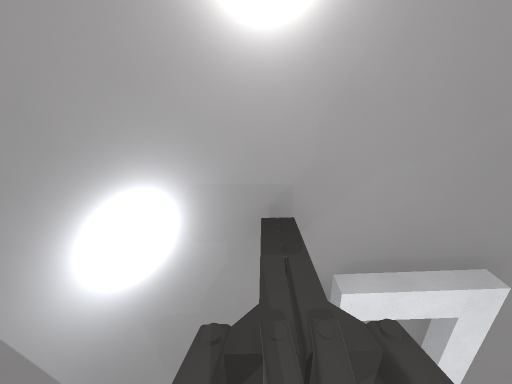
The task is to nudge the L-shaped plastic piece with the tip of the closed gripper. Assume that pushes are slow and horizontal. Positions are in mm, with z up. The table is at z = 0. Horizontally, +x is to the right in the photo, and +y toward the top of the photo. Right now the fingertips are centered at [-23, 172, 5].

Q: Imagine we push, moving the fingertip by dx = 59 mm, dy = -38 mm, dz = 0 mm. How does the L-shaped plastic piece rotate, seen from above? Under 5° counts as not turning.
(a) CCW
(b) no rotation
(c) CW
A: a

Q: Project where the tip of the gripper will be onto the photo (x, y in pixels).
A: [383, 290]

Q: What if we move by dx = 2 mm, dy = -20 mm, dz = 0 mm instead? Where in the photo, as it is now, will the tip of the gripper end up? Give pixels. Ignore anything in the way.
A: [280, 265]
